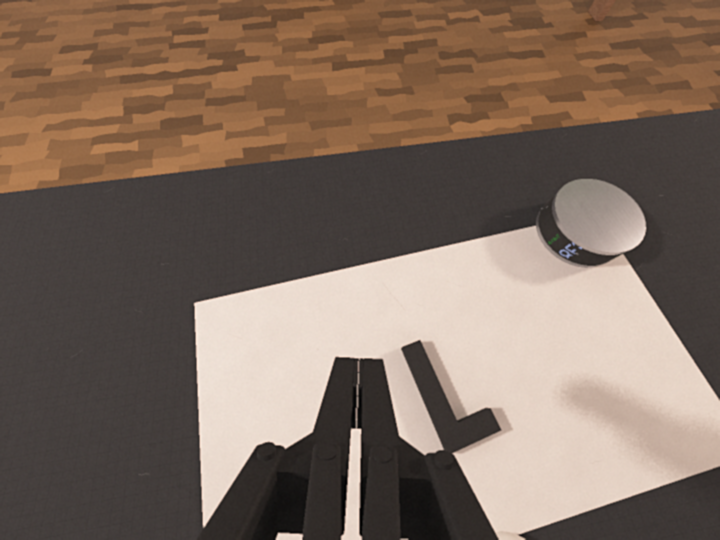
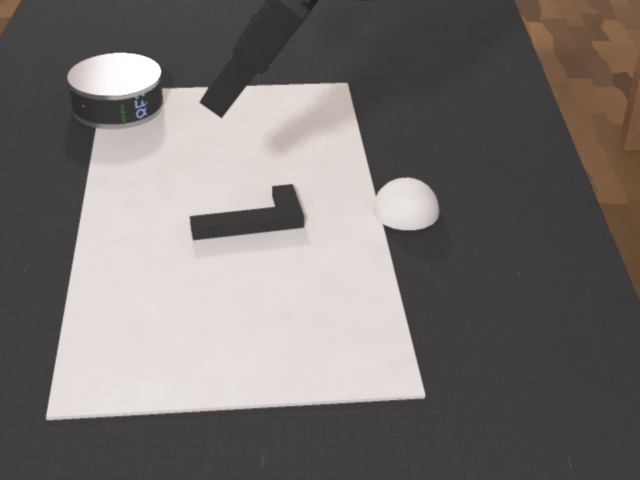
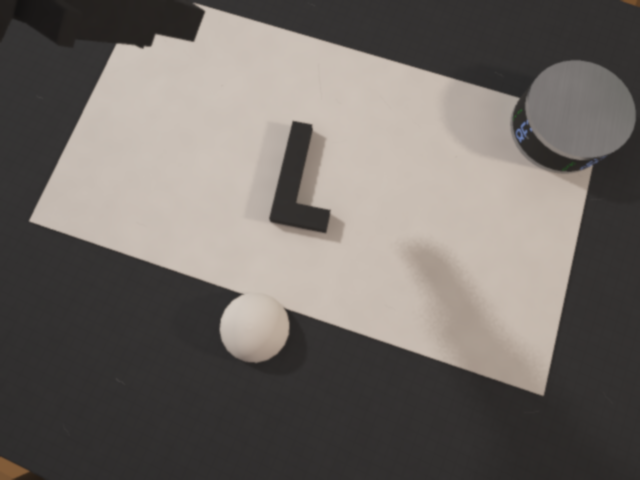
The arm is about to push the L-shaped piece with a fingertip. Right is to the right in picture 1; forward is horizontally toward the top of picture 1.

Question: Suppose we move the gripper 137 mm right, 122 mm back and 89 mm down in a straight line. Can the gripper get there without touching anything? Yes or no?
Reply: Yes
